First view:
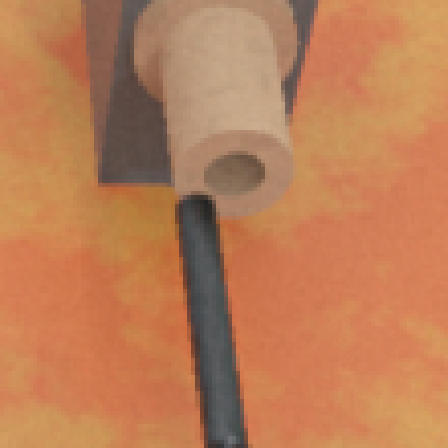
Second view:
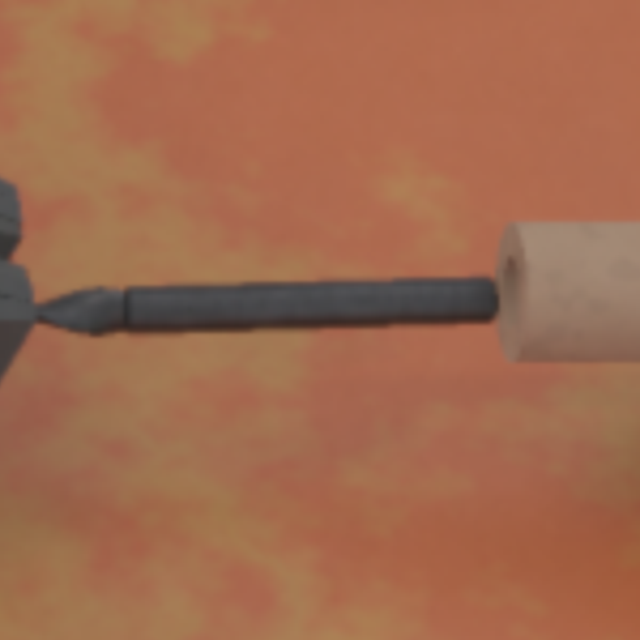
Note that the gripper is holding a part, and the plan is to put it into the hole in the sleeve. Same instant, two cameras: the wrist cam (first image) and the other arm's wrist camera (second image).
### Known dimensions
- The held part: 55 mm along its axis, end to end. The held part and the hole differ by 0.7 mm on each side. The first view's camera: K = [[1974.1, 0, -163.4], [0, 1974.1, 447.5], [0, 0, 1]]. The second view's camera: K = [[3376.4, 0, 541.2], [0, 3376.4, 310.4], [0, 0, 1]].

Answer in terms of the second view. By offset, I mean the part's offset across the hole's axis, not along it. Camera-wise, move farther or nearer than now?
Nearer
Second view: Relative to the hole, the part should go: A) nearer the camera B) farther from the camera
A
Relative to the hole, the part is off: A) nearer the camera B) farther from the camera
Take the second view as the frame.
B
